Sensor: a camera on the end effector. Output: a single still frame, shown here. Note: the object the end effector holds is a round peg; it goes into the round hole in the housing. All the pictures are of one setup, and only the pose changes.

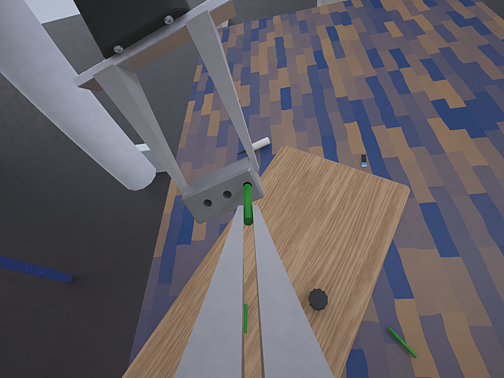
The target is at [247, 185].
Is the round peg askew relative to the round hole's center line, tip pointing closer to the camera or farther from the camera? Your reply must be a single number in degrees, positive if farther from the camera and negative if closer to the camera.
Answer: 0

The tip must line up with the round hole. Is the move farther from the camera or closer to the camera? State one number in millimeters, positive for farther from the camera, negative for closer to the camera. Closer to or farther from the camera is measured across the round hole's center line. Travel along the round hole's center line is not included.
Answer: 0

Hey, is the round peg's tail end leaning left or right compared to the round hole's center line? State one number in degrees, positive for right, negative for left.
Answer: 0
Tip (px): [247, 187]
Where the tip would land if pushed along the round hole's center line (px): [247, 185]
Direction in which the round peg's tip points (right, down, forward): [-0.04, -0.43, 0.90]

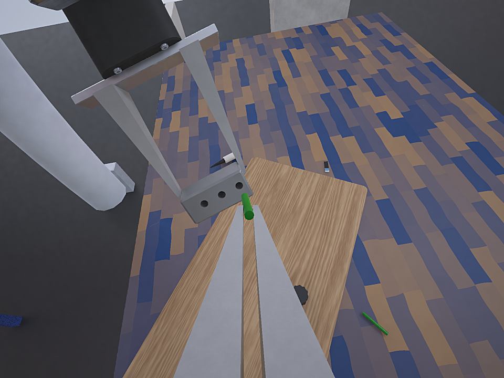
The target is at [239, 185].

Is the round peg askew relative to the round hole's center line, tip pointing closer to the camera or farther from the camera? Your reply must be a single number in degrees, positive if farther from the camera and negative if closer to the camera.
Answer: 12

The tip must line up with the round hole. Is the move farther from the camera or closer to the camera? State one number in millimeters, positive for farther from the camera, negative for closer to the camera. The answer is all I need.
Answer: 2

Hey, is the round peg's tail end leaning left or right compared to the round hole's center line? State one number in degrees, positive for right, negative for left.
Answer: -2
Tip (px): [244, 196]
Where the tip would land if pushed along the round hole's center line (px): [239, 183]
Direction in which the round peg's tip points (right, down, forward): [-0.09, -0.19, 0.98]

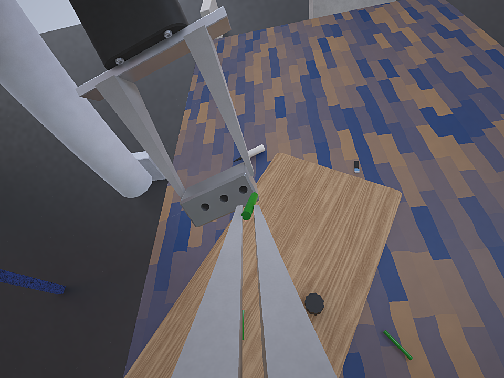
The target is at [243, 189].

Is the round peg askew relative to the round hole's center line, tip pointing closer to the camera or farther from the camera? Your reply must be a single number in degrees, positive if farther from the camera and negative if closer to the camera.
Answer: 12

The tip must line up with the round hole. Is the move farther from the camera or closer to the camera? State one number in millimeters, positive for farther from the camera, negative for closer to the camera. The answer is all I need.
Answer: -1

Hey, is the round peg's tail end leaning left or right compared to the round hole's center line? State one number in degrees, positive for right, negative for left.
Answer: -9
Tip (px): [254, 195]
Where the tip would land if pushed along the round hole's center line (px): [253, 190]
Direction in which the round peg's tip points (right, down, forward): [0.11, -0.21, 0.97]

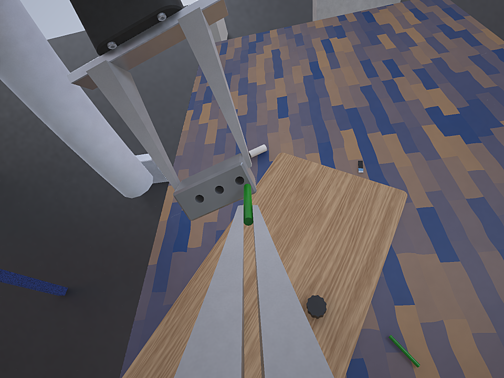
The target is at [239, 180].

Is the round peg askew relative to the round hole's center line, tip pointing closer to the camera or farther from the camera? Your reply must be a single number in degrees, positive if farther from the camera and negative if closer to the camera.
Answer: -3

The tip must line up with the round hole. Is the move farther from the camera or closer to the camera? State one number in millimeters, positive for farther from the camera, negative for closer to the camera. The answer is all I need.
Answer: -4

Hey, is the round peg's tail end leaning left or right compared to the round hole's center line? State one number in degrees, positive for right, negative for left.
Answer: 0
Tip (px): [247, 187]
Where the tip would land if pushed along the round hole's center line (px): [247, 186]
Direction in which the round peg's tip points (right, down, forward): [-0.04, -0.43, 0.90]

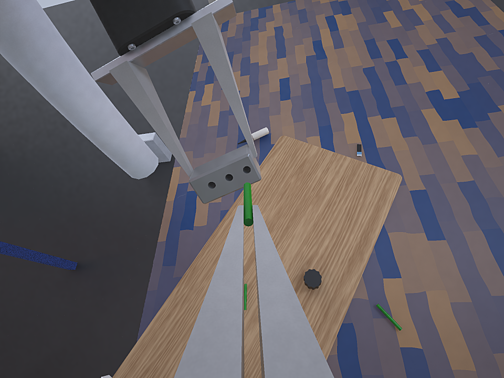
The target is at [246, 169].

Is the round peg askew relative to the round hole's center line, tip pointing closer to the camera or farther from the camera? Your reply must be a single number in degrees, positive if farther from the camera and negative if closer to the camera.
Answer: 0

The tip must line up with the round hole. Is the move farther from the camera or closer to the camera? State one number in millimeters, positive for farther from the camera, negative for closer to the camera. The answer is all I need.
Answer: 0

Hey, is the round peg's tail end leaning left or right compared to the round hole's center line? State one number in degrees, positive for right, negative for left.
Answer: 0
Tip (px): [247, 185]
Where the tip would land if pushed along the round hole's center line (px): [246, 169]
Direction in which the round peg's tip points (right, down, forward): [-0.04, -0.46, 0.89]
